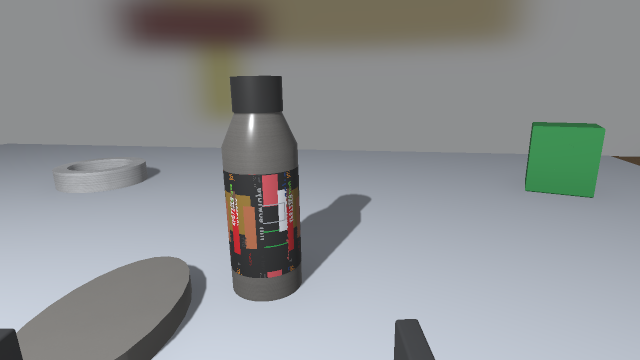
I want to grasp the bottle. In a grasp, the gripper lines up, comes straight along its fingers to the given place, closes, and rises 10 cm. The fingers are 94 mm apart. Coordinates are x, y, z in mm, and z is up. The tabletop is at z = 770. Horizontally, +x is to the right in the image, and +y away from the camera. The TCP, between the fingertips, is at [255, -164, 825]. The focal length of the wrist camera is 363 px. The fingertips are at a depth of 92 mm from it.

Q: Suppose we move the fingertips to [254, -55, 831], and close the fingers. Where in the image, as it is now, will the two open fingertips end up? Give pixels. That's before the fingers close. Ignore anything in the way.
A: [177, 200] and [351, 197]

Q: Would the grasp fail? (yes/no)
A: yes
